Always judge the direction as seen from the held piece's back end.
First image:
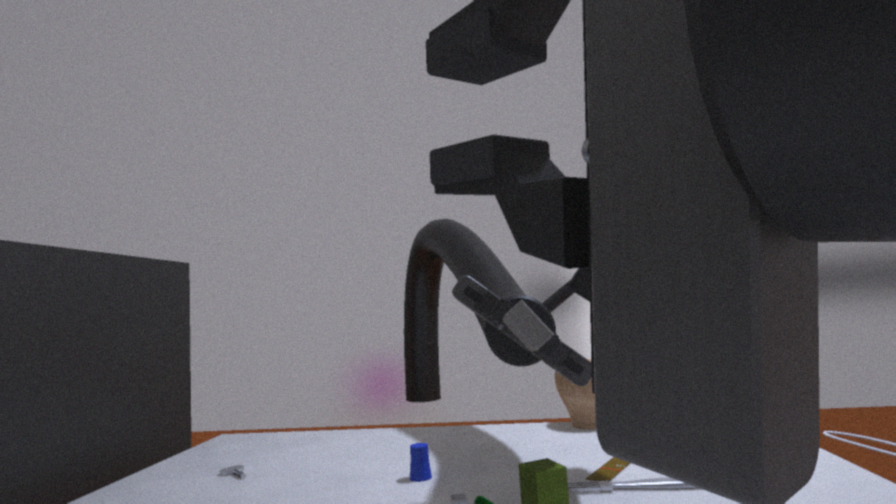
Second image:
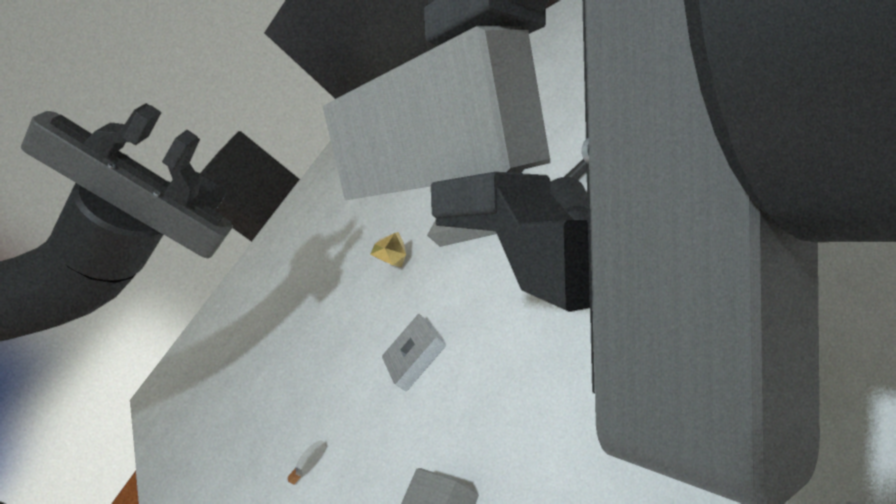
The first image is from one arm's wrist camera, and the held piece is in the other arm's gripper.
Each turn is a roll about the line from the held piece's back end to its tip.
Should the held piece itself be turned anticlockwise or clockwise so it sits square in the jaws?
Clockwise
